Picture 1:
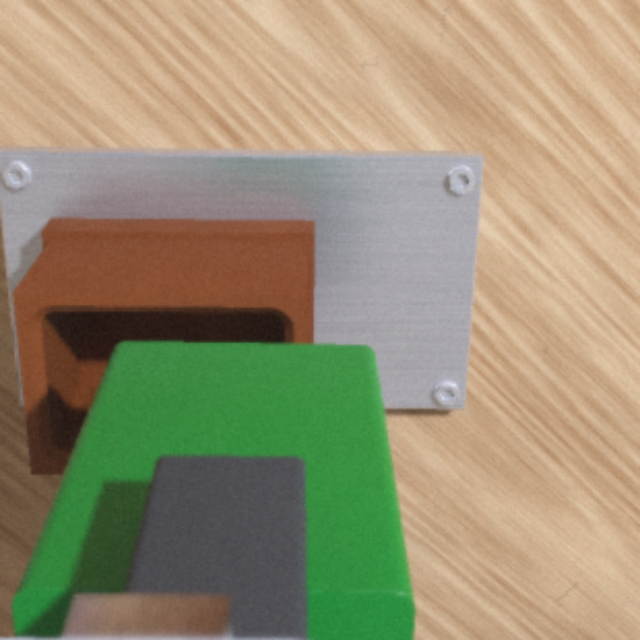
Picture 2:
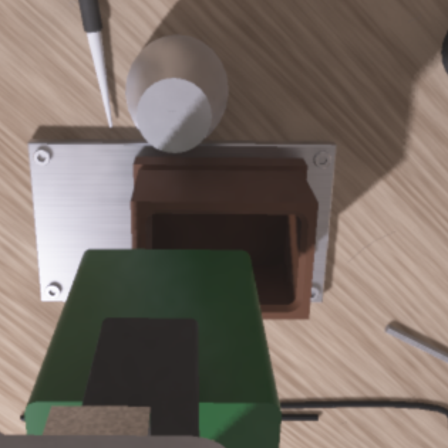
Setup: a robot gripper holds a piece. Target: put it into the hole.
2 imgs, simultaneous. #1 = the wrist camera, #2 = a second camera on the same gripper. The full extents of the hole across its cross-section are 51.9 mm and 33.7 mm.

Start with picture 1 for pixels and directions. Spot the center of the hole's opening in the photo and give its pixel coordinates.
(164, 387)
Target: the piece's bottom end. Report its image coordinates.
(245, 419)
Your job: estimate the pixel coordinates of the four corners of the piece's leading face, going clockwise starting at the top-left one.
(111, 341), (377, 344), (370, 492), (120, 489)
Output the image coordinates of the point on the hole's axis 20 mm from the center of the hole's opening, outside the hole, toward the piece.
(153, 430)
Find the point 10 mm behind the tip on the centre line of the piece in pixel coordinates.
(242, 442)
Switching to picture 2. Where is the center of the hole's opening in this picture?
(223, 262)
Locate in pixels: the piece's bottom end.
(166, 297)
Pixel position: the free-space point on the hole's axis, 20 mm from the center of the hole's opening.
(225, 288)
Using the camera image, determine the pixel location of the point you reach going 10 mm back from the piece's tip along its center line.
(165, 312)
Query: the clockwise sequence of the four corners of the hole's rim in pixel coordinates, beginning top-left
(145, 215), (303, 216), (296, 307), (147, 306)
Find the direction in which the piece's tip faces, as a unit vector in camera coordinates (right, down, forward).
[-0.02, -0.39, 0.92]
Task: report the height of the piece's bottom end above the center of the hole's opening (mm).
21 mm
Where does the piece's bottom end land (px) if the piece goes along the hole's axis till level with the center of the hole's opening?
(168, 270)
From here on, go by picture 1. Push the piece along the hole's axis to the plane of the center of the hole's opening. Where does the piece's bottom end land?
(249, 376)
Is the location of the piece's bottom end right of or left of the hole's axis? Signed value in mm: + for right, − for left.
18
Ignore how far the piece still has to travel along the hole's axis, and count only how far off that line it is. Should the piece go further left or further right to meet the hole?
left
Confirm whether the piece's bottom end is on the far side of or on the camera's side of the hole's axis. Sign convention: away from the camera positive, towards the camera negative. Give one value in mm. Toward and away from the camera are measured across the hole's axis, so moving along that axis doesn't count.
-6
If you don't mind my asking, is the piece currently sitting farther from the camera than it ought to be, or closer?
closer
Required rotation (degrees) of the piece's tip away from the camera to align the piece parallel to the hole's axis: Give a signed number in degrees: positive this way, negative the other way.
0
